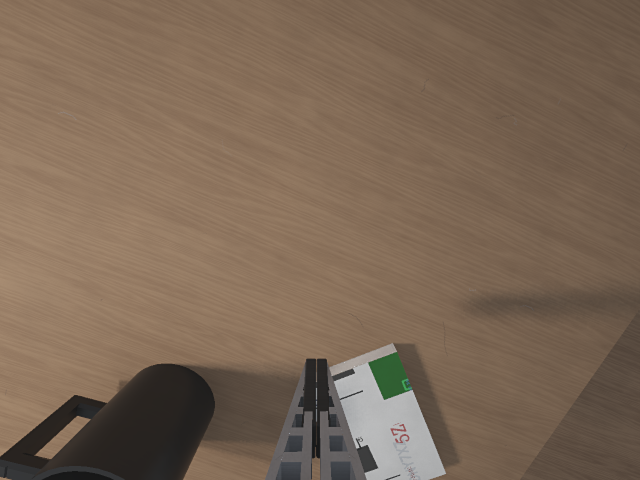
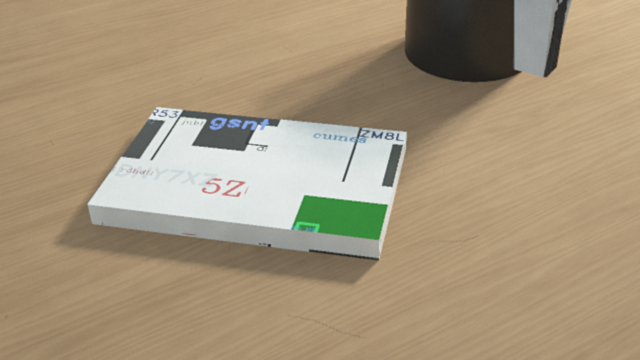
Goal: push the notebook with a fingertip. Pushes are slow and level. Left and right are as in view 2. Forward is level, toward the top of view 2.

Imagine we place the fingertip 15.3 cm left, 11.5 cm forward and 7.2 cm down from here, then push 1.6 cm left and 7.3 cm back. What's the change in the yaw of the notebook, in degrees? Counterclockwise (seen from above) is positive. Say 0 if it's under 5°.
23
